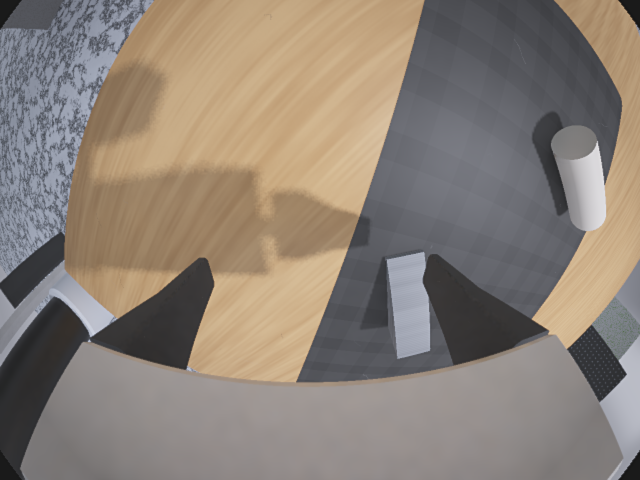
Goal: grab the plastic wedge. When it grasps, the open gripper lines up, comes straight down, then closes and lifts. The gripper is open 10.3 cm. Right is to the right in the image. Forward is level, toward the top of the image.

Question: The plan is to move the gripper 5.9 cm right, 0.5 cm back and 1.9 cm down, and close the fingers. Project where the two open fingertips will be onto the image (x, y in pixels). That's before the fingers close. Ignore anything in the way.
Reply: [331, 259] and [489, 253]

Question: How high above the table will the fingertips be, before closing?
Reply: 1.6 cm

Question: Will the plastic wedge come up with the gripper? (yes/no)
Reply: no

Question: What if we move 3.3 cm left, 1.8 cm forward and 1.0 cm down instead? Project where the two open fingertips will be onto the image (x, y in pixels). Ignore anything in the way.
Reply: [158, 230] and [359, 226]

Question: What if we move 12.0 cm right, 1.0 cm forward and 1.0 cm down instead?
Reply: [450, 241] and [555, 238]

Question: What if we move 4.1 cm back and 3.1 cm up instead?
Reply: [216, 372] and [422, 369]

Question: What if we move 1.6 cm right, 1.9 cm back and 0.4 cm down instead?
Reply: [250, 297] and [438, 290]
